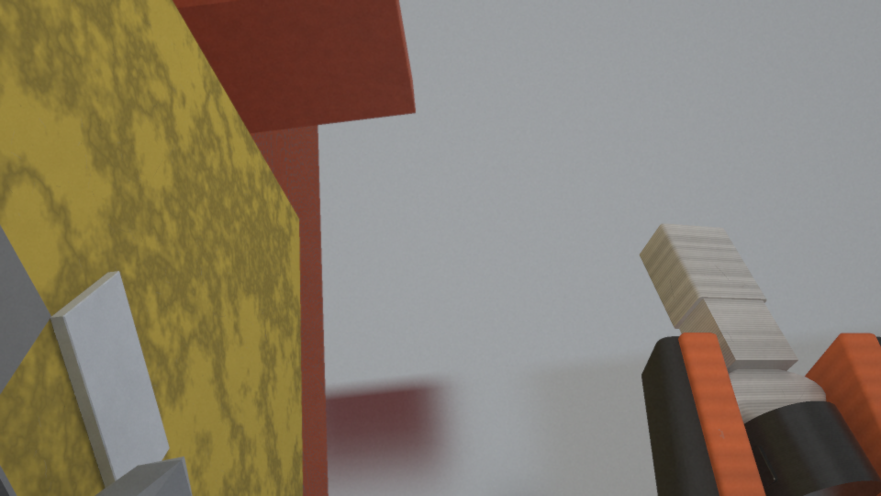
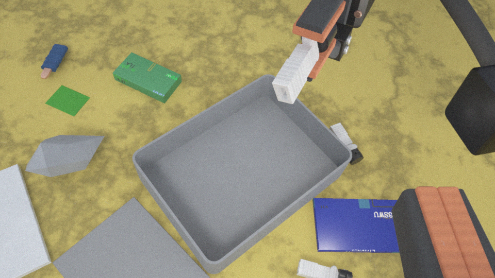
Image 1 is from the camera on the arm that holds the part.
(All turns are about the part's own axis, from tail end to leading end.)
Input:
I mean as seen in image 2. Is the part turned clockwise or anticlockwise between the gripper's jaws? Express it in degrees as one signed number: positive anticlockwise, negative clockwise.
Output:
15
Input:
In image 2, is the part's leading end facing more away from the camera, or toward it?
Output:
toward
